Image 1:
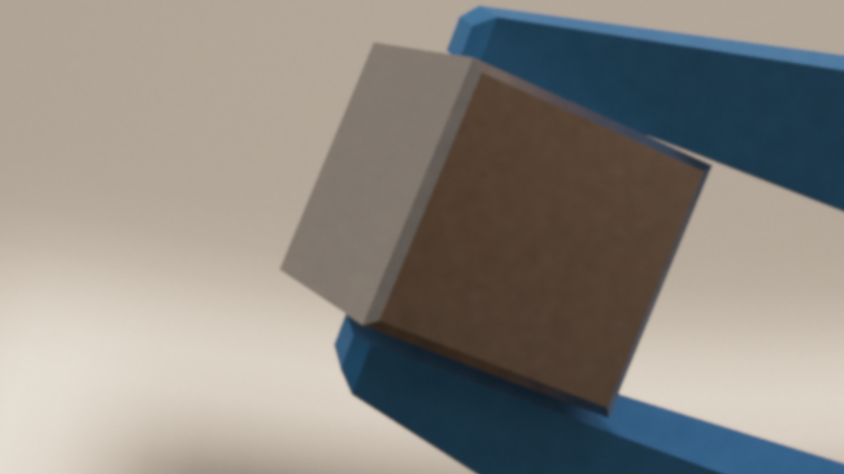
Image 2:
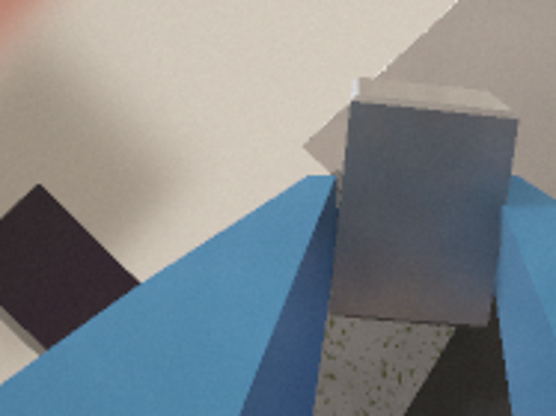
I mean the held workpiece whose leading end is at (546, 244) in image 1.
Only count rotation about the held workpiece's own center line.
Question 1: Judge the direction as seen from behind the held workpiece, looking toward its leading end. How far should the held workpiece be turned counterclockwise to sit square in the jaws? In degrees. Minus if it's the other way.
-4
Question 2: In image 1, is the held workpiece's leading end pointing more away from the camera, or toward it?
Toward
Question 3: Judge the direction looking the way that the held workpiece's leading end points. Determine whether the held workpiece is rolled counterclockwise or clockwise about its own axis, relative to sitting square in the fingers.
Counterclockwise
